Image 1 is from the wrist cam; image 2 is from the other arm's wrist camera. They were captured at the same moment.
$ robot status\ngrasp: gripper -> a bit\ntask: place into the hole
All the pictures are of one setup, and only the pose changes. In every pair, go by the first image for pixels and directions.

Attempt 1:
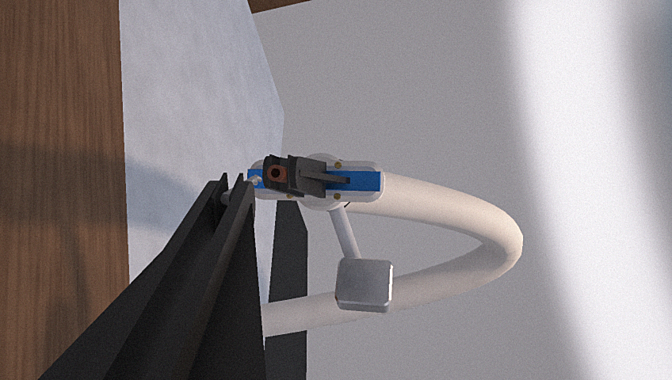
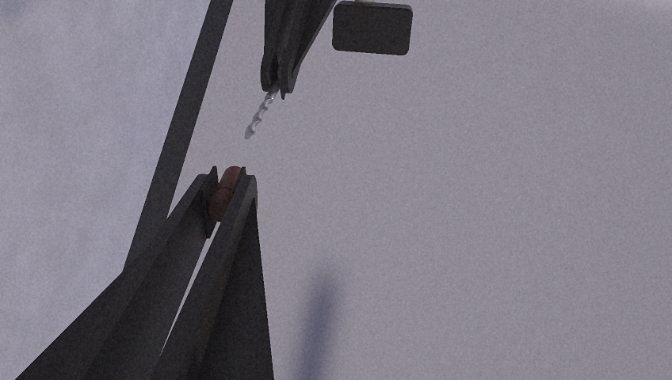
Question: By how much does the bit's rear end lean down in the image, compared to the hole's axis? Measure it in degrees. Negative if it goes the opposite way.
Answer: +7.5
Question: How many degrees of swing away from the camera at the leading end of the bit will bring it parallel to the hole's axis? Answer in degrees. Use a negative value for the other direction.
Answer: -9.1
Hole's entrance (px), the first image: (275, 172)
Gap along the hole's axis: 28 mm

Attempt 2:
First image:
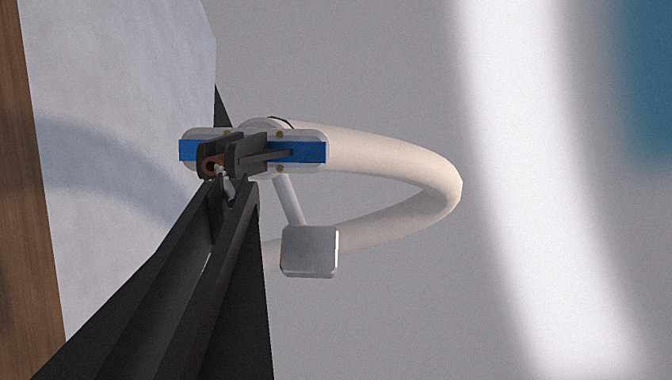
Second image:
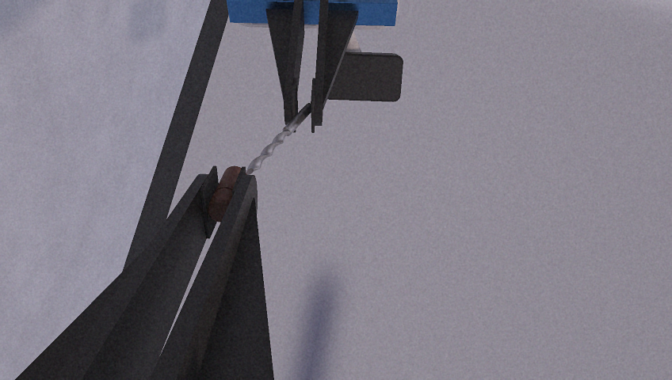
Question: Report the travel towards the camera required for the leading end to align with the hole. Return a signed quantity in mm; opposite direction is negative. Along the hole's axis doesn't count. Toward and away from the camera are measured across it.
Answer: -4
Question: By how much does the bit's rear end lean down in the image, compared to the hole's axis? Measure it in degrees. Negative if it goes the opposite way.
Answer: +11.7
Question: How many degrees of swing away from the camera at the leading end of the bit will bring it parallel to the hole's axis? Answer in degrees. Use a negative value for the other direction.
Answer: -15.7
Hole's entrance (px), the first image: (210, 166)
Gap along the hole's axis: 4 mm

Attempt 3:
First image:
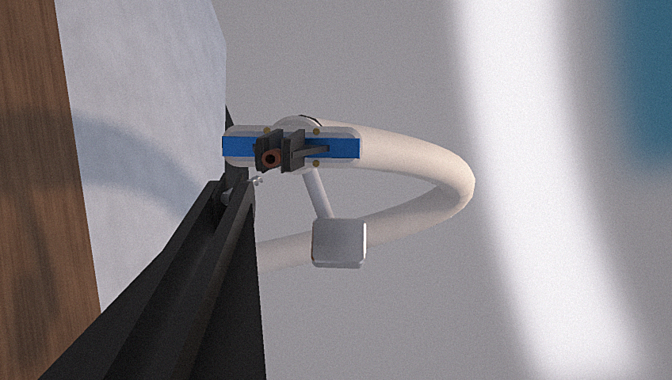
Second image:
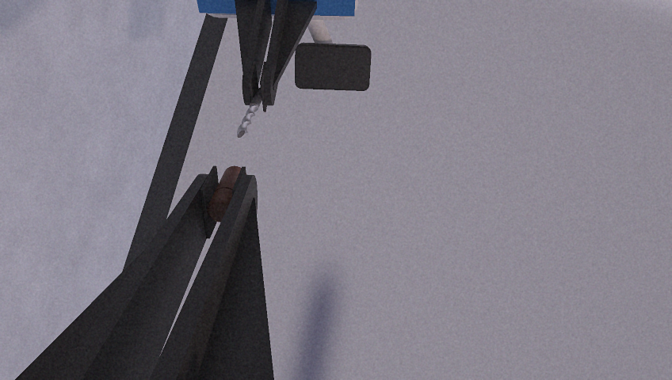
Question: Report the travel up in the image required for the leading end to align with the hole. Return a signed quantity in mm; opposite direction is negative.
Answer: +7
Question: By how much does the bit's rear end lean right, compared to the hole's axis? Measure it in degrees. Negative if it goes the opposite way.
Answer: -0.6
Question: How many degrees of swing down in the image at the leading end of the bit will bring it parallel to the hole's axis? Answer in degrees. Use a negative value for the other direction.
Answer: -0.4
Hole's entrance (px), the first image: (270, 159)
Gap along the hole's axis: 22 mm

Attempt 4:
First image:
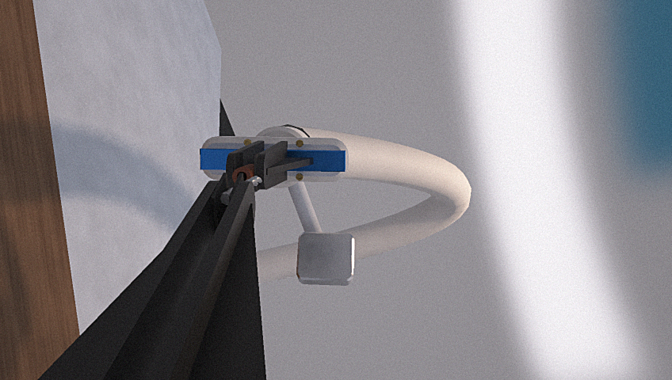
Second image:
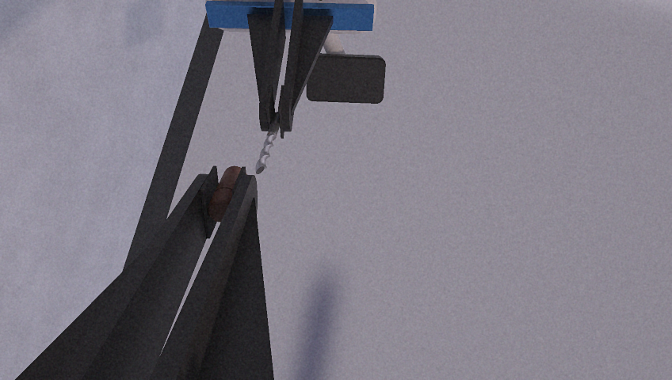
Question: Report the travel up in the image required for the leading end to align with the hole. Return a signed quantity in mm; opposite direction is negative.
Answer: +1
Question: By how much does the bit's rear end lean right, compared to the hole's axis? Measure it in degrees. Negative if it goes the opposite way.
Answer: 0.0
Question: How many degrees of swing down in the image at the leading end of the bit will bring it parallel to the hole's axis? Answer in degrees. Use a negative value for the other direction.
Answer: 0.0
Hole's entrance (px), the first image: (241, 176)
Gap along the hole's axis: 4 mm

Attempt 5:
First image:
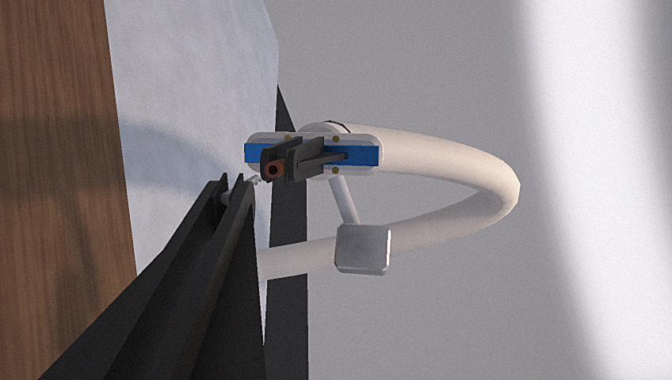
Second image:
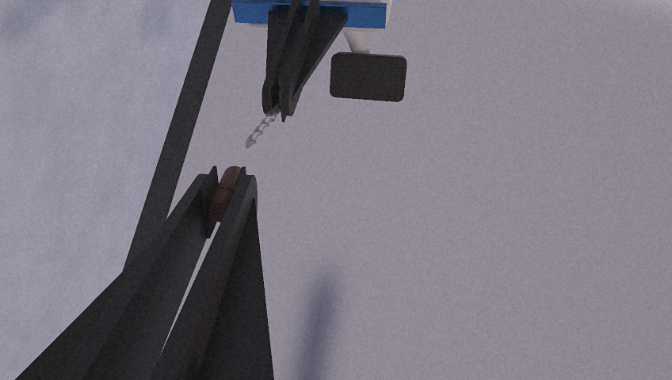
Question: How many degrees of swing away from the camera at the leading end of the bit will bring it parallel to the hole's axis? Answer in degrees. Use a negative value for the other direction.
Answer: -6.8
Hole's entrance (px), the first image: (272, 169)
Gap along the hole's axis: 26 mm
